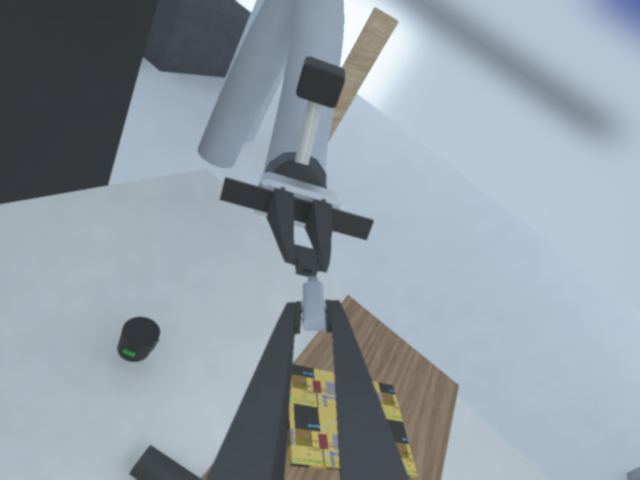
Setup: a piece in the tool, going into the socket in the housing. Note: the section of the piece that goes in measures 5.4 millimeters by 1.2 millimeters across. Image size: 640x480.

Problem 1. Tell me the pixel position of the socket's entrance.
(307, 270)

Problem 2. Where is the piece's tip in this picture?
(312, 277)

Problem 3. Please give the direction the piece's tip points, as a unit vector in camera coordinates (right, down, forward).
[-0.05, -0.36, 0.93]

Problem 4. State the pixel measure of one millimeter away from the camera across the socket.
1.7

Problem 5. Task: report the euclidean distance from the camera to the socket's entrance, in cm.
22.0 cm

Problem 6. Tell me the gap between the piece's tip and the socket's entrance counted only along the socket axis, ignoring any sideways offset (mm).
8.2 mm

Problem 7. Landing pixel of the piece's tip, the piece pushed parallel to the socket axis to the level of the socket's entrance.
(311, 270)

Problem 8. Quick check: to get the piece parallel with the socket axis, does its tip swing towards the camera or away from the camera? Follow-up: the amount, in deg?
Towards, 1 degree

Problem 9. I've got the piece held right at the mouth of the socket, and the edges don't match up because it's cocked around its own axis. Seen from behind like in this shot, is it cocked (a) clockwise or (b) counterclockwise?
b

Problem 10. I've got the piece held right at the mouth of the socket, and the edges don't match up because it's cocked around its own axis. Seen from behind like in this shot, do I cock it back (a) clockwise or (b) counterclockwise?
a

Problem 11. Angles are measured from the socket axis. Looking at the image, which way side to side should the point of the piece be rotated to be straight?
Left

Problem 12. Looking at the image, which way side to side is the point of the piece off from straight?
Right

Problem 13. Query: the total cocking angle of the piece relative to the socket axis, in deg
3 degrees
